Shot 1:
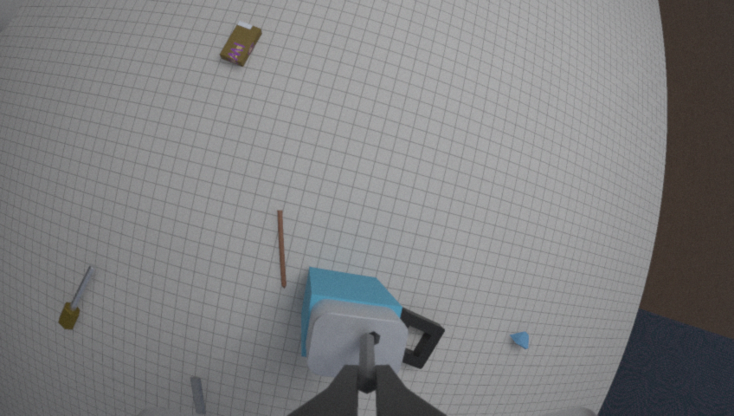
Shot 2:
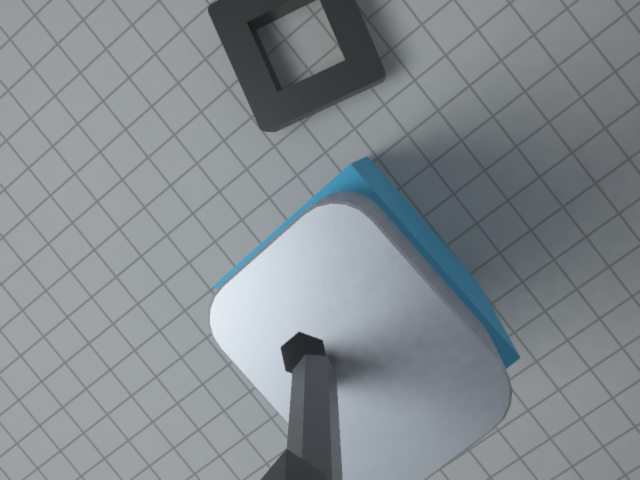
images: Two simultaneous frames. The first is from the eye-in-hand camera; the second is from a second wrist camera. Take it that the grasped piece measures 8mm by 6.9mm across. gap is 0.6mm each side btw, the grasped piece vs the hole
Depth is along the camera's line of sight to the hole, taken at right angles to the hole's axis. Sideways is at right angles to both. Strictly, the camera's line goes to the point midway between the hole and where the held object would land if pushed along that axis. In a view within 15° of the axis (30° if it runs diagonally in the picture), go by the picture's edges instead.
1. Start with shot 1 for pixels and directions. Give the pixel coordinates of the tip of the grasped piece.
[367, 339]
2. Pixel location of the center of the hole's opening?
[372, 338]
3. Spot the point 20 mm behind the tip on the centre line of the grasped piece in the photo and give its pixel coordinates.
[367, 354]
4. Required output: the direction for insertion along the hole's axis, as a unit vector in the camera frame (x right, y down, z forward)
[-0.18, -0.04, 0.98]
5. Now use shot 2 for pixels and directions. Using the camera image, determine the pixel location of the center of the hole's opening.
[304, 355]
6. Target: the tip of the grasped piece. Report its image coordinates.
[314, 372]
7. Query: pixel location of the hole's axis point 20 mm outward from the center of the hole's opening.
[285, 397]
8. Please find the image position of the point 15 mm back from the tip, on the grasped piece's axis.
[314, 417]
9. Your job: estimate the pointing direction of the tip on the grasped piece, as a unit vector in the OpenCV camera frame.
[0.00, -0.28, 0.96]
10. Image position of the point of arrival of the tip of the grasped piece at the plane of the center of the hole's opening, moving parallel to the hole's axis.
[315, 369]
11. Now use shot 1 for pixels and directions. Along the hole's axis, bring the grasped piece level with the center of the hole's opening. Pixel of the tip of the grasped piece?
[366, 338]
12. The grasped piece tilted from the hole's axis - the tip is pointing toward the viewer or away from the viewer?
away
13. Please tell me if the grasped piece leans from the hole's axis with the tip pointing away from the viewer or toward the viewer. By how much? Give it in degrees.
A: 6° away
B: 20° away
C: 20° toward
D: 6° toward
A
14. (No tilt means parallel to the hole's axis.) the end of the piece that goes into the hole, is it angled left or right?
right
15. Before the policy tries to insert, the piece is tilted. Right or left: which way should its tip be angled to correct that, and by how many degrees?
Left, 9 degrees
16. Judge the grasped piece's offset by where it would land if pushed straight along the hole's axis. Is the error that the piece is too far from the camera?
No
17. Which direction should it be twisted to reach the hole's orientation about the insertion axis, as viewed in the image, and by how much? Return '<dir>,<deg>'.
clockwise,11
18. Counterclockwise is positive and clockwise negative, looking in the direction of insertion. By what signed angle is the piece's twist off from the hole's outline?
+11°
